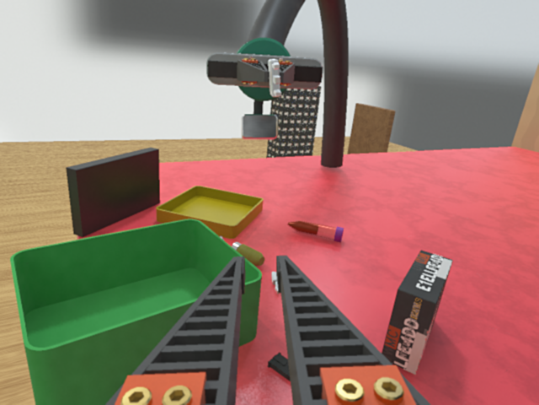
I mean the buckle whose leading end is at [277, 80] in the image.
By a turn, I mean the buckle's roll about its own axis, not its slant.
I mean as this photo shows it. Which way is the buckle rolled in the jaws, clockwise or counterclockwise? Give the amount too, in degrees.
Counterclockwise, 7 degrees
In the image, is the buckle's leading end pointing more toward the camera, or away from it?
Toward
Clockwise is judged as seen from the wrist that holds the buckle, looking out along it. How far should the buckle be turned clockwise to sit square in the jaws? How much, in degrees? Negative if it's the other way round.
-7
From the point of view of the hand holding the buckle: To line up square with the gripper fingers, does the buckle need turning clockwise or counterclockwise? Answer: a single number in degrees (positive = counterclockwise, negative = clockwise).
7
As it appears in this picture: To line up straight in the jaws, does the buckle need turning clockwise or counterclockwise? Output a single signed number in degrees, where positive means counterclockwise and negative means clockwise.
-7
